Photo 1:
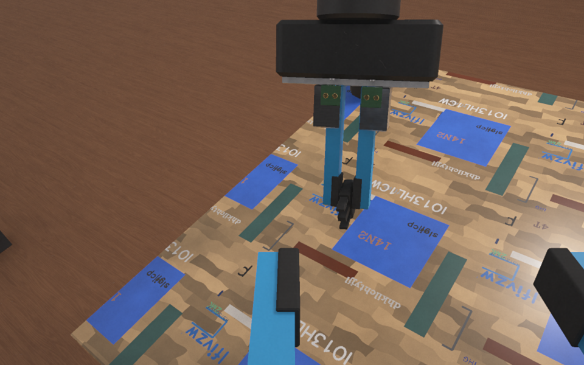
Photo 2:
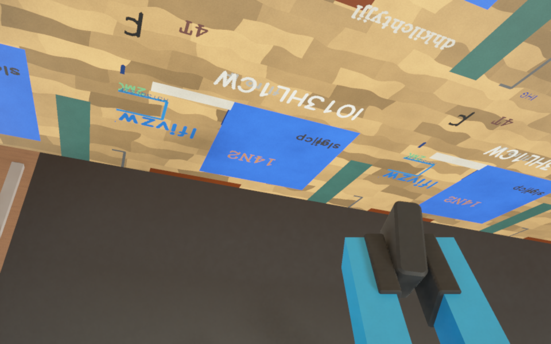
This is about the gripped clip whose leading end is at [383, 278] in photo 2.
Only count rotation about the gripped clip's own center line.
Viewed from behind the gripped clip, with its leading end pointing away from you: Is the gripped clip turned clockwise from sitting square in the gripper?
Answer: yes

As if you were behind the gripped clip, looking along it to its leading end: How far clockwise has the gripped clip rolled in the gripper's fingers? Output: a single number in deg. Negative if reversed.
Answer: 6.8

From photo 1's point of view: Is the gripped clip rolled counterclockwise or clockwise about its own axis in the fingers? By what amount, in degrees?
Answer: counterclockwise, 6.8°

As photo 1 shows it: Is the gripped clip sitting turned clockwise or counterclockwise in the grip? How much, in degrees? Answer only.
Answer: counterclockwise, 6.8°

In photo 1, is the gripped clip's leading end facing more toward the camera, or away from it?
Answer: toward
